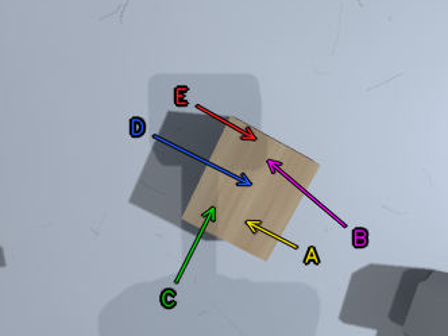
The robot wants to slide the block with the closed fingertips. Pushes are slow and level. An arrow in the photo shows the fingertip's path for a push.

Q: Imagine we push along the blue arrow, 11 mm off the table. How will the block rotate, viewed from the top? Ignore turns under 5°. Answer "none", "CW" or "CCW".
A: none
